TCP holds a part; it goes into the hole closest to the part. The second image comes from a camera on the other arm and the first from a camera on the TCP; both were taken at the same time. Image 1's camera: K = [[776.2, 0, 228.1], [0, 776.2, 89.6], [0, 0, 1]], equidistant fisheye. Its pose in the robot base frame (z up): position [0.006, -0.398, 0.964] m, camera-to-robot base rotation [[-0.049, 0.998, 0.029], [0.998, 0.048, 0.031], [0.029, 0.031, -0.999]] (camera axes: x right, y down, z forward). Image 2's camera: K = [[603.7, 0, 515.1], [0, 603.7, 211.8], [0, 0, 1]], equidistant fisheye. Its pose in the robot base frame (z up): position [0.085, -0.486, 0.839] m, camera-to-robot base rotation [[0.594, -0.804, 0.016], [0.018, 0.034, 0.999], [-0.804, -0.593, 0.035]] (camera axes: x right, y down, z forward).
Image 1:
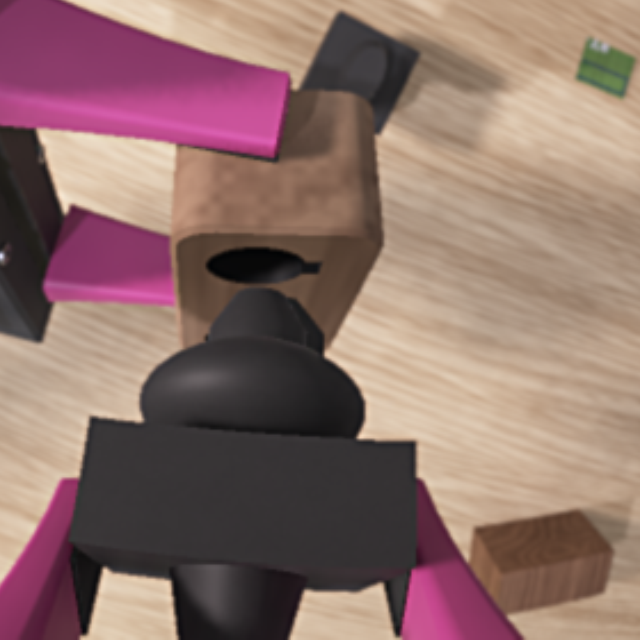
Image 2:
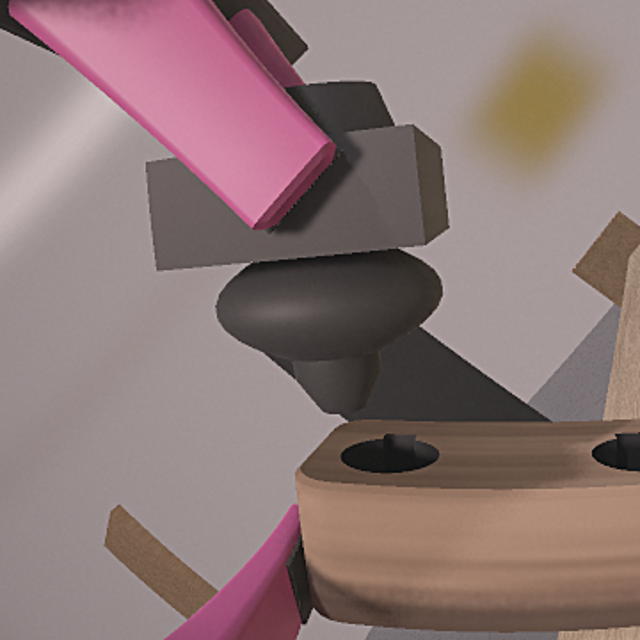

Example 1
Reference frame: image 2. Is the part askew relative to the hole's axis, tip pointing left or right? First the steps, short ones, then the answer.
Tip at (344, 406)
50 mm back along its center line: (308, 115)
If it were straight, that would be at (340, 116)
The difference has a component of 32.1 px left
At about 5.8 px/mm, that's 32.1 / 5.8 = 5.5 mm
Its rear end leans asin(5.5 / 50) = 6° that way, so its tip points right
Answer: right
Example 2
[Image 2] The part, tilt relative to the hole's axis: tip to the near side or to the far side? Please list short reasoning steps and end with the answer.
If it were straight, the part would be seen about 74° from end-on
It's seen about 72° from end-on
Its rear end leans 74 - 72 = 2° to the near side, so its tip points to the far side
Answer: far side
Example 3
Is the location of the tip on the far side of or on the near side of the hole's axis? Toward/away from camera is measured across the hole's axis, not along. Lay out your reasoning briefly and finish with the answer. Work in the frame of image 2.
Image 2: tip at (344, 406), hole at (389, 454)
Image 1: tip at (260, 298), hole at (256, 266)
Let g be the gap along the axis, d the offset away from image 2's camera, and s the offset to the right in image 2
s ≈ -7.4 mm
In image 2 it looks 8.7 mm out along the axis: 0.93 g + 0.36 d + 0.01 s = 8.7
In image 1 it looks 0.8 mm across the axis (right is positive): 0.98 d + 0.19 s = 0.8
Solving: g = 8.6 mm, d = 2.3 mm
Answer: far side
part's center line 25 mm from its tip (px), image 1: (248, 450)
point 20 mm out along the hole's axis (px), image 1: (255, 379)
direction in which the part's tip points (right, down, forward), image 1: [0.09, -0.75, 0.65]
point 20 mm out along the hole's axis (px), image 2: (384, 343)
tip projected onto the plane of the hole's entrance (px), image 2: (347, 451)
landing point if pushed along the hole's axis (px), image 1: (261, 249)
